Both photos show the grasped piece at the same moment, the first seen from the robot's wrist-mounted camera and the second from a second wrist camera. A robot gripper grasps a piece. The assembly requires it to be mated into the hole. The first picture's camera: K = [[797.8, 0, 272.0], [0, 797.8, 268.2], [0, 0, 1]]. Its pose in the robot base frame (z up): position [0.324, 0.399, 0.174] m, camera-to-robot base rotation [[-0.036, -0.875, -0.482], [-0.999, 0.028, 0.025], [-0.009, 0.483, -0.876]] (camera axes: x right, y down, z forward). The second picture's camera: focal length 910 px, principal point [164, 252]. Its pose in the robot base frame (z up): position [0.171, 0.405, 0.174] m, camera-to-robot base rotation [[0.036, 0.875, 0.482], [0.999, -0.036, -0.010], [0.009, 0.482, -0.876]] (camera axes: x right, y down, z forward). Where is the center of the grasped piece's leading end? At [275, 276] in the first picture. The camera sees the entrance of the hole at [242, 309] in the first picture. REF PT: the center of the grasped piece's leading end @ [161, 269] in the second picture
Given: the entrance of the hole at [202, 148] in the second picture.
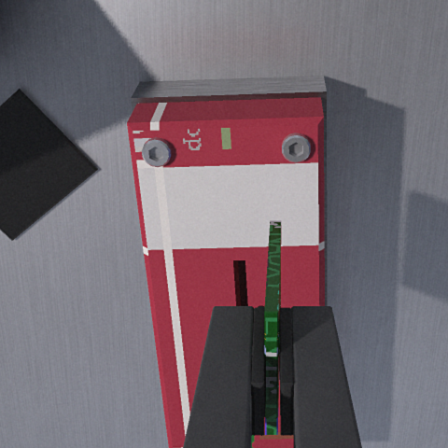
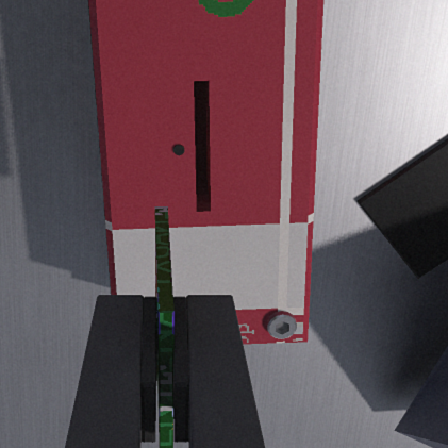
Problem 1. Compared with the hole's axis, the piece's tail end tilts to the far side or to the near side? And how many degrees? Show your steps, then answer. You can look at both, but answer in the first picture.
Leading end at [275, 276]
30 mm back along its center line: [271, 369]
If it were straight, that would be at [274, 369]
The difference has a component of 0.2 px to the far side
At about 5.11 px/mm, that's 0.2 / 5.11 = 0.0 mm
Its tail end leans asin(0.0 / 30) = 0° that way
Answer: 0°

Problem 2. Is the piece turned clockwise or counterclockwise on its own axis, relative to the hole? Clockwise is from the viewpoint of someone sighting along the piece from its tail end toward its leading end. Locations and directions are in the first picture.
clockwise

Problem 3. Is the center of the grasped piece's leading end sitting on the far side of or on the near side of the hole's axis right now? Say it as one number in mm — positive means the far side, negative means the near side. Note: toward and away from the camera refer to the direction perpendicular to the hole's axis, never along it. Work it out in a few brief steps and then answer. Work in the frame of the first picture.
The first picture: leading end at [275, 276], hole at [242, 309]
The second picture: leading end at [161, 269], hole at [202, 148]
Let g be the gap along the axis, d the offset away from the first picture's camera, and s the offset to the right in the first picture
s ≈ 6.4 mm
In the first picture it looks -6.8 mm out along the axis: 0.53 g + 0.85 d - 0.03 s = -6.8
In the second picture it looks 19.4 mm out along the axis: 0.38 g - 0.91 d - 0.16 s = 19.4
Solving: g = 14.1 mm, d = -16.6 mm
Answer: -16.6

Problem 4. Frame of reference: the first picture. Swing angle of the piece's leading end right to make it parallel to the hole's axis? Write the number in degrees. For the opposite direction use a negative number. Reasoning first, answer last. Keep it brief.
Leading end at [275, 276]
30 mm back along its center line: [271, 369]
If it were straight, that would be at [274, 369]
The difference has a component of 2.7 px left
At about 6.27 px/mm, that's 2.7 / 6.27 = 0.4 mm
Its tail end leans asin(0.4 / 30) = 1° that way, so its leading end points right
Answer: -1
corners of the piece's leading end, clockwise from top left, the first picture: [269, 220], [281, 220], [280, 329], [270, 328]
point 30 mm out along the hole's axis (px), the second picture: [211, 227]
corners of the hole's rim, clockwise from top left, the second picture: [193, 81], [209, 80], [210, 211], [196, 211]
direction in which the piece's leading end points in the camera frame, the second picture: [-0.02, -0.48, 0.88]
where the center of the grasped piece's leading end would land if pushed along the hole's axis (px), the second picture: [161, 231]
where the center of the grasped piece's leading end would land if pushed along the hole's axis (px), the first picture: [275, 243]

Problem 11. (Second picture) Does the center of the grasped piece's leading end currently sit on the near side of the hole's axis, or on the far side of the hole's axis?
far side

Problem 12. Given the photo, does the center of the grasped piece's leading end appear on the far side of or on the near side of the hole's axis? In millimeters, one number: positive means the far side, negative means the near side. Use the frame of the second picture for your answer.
15.8

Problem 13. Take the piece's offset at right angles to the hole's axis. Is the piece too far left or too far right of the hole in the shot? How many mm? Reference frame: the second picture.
Left, 8.2 mm

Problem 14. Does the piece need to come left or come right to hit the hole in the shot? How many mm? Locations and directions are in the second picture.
Right, 8.2 mm
